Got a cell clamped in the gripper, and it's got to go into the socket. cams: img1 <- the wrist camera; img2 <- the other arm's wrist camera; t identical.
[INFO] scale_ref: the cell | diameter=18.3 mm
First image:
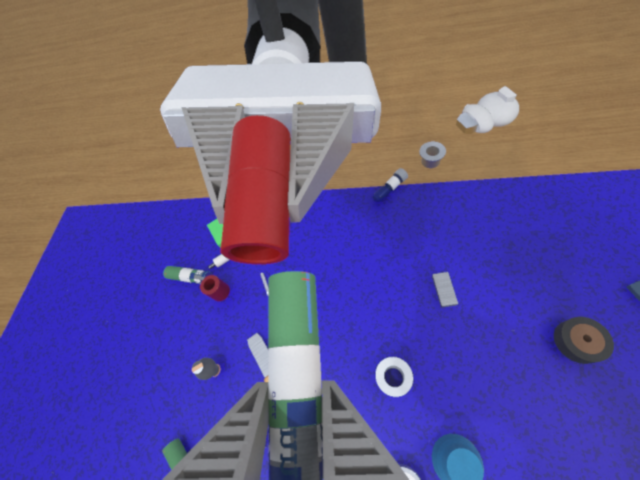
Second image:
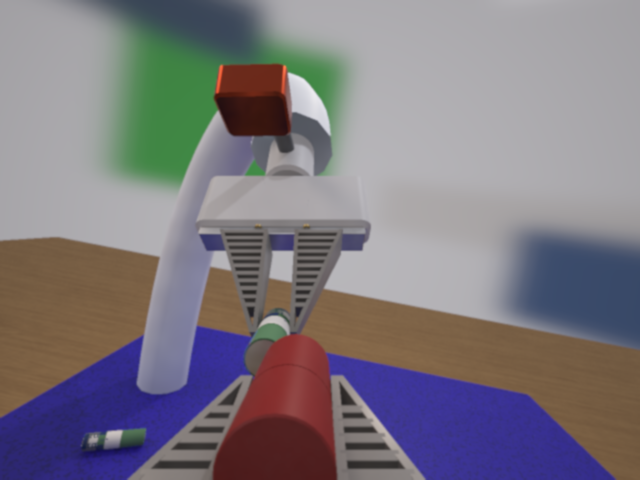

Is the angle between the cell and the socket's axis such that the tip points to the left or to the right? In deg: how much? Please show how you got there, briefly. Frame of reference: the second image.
Tip at (263, 358)
50 mm back along its center line: (275, 327)
If it were straight, that would be at (278, 328)
The difference has a component of 3.2 px to the left
At about 1.65 px/mm, that's 3.2 / 1.65 = 1.9 mm
Its back end leans asin(1.9 / 50) = 2° that way, so its tip points to the right
So: 2 deg right

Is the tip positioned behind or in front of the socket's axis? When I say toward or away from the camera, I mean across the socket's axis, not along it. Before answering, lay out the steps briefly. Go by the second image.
The second image: tip at (263, 358), socket at (296, 367)
The first image: tip at (292, 277), socket at (255, 254)
Let g be the gap along the axis, d the offset away from the second image's camera, and s the offset to the right in the second image
s ≈ -14.1 mm
In the second image it looks 0.8 mm out along the axis: 0.37 g - 0.92 d - 0.13 s = 0.8
In the first image it looks 8.2 mm out along the axis: 0.95 g + 0.28 d + 0.17 s = 8.2
Solving: g = 9.7 mm, d = 5.0 mm
So: Behind

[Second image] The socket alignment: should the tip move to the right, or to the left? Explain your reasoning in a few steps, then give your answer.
Tip at (263, 358), socket at (296, 367)
Gap along the axis ≈ 9.7 mm
Pushed straight in, it lands at (259, 367)
Its miss has a component of 34.4 px to the left
Scale that way ≈ 2.43 px/mm
Offset = 34.4 / 2.43 = 14.2 mm
So: Right
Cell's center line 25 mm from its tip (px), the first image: (293, 344)
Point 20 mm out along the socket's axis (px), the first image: (252, 304)
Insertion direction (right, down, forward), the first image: [-0.02, -0.93, 0.37]
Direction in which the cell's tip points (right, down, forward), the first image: [-0.06, -0.92, 0.38]
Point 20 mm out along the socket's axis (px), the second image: (299, 350)
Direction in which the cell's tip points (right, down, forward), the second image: [0.04, -0.01, -1.00]
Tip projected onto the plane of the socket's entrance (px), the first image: (292, 253)
